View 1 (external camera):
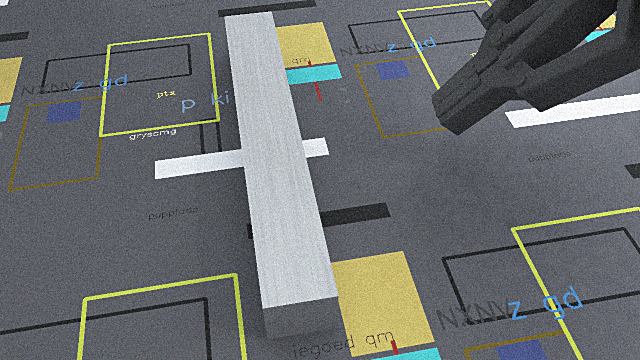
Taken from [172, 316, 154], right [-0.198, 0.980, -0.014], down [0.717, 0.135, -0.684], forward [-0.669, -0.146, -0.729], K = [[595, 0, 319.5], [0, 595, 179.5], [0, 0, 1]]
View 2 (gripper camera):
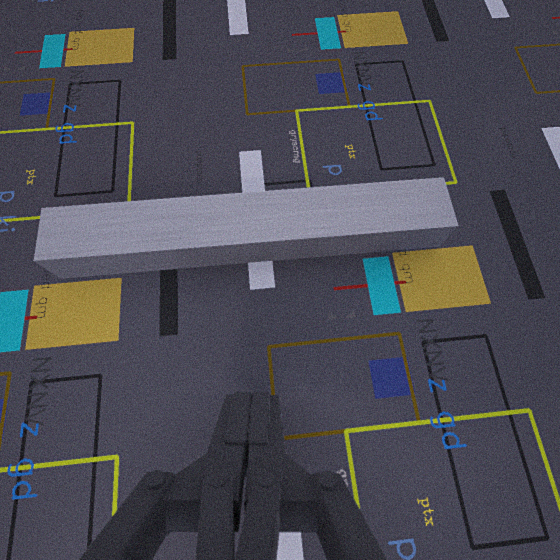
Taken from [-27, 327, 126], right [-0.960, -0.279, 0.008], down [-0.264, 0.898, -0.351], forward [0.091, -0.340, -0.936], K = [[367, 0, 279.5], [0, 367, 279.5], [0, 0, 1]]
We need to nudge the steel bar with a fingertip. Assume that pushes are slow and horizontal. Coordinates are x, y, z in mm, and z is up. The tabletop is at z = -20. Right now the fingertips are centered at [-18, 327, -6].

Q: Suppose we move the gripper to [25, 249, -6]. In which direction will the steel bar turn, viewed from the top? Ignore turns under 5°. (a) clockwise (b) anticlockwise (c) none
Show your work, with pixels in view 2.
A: The push goes from [252, 407] to [209, 189].
In view 2, it goes mostly up.
The center of mass is at [250, 228]. Projected to the push's height, it's at [249, 222].
The push's line passes left of the center of mass.
Pushing up, left of the center of mass, turns it clockwise.
Answer: a

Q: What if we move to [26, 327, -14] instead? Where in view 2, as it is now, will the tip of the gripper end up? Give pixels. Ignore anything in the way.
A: [138, 372]

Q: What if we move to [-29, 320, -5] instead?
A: [288, 396]

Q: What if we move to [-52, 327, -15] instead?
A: [344, 436]
